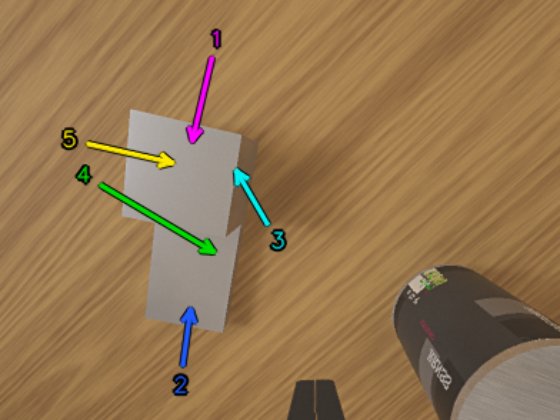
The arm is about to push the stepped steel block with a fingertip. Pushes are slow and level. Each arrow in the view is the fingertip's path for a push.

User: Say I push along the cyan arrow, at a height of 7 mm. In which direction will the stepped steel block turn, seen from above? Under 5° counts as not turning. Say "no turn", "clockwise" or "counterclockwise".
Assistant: counterclockwise
